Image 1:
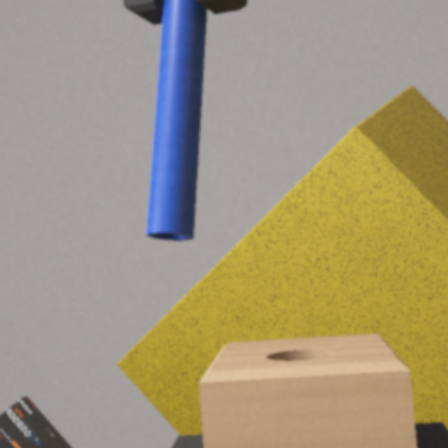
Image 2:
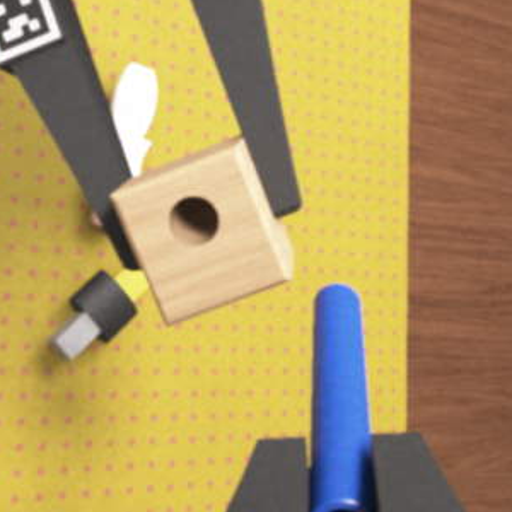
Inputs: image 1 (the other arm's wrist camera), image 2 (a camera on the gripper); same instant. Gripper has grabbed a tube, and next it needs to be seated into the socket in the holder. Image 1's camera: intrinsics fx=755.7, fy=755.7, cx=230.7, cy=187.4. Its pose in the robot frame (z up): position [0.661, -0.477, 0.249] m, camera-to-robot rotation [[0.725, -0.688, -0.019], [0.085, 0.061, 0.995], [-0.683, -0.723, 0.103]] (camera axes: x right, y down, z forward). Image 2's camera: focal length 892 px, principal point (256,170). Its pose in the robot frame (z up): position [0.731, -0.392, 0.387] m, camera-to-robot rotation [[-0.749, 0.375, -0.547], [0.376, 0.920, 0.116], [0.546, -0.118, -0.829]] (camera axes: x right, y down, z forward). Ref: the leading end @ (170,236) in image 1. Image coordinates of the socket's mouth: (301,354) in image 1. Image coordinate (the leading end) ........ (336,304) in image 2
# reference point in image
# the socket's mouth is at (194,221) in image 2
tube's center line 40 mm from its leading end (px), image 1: (184,23)
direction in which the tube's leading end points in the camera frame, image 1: [-0.05, 0.97, -0.25]
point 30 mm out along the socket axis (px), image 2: (172,258)
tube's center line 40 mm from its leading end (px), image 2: (340,454)
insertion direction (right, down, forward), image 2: [0.05, -0.14, 0.99]
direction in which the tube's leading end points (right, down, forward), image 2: [0.07, -0.35, 0.93]
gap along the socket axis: 18.2 mm
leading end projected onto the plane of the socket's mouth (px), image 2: (332,277)
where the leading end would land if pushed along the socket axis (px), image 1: (177,343)
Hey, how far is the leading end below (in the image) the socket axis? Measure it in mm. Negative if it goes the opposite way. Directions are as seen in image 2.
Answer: 10.8
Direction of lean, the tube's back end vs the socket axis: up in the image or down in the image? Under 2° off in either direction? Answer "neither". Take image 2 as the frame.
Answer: down
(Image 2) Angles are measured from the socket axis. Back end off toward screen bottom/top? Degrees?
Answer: Toward screen bottom, 12°
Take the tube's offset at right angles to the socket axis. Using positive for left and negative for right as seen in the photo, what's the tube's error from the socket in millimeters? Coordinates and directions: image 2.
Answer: -26.9 mm
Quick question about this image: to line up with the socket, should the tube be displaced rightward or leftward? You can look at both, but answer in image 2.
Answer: It should be displaced leftward.
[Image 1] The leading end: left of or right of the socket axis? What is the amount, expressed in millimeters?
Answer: left, 18.9 mm
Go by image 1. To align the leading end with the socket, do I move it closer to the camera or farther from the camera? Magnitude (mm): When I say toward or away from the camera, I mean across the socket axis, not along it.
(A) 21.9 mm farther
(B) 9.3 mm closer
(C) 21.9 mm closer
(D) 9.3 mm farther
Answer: C
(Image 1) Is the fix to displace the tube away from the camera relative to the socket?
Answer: No
